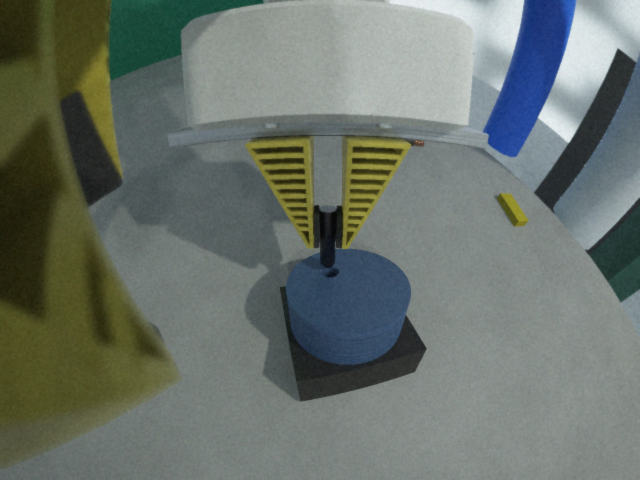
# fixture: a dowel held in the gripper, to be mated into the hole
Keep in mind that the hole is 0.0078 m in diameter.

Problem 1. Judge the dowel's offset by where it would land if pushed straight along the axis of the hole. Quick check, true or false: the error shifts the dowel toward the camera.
False

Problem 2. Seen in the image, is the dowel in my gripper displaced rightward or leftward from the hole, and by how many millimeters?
Leftward, 1.0 mm

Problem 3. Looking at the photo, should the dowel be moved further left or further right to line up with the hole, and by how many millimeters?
Further right, 1.0 mm
